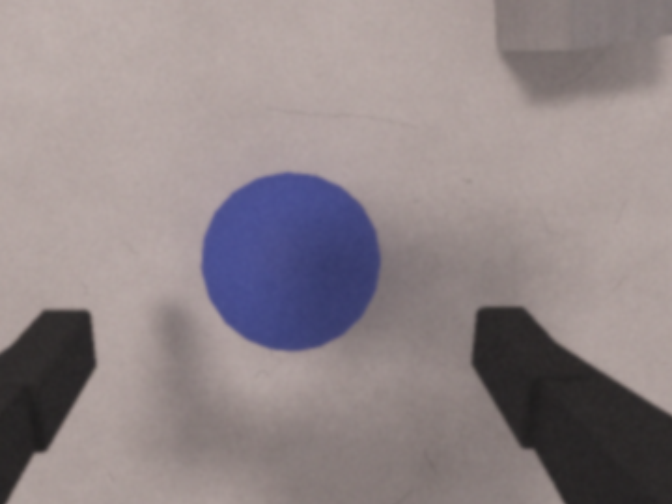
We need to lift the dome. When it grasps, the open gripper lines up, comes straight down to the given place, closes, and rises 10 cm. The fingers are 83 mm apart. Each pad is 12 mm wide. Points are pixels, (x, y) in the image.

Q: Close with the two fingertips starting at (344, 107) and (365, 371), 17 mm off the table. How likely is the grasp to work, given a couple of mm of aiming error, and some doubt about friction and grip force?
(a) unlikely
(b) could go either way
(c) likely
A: a
